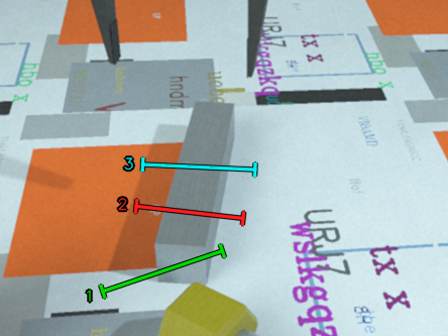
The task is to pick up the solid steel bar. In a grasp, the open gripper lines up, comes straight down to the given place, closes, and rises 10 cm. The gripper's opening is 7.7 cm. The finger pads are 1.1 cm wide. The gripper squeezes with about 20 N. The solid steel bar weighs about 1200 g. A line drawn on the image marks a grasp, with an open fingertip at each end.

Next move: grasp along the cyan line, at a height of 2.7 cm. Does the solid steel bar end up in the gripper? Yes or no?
Yes
